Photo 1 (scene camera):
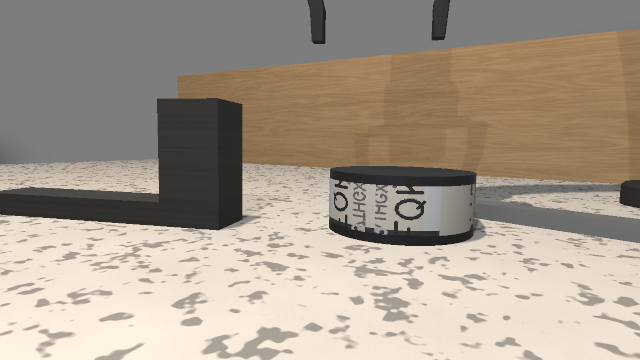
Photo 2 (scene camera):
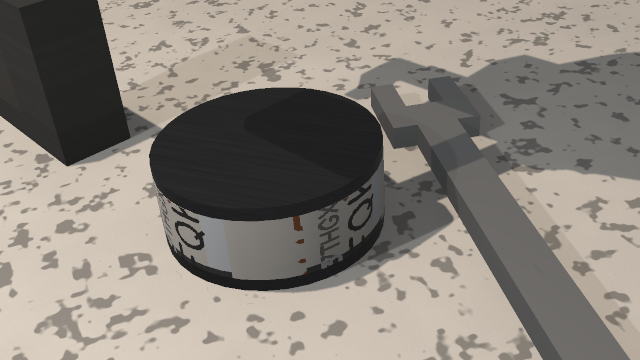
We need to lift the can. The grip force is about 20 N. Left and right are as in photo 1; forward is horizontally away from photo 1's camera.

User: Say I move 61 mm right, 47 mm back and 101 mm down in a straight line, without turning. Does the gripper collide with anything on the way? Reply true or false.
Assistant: true
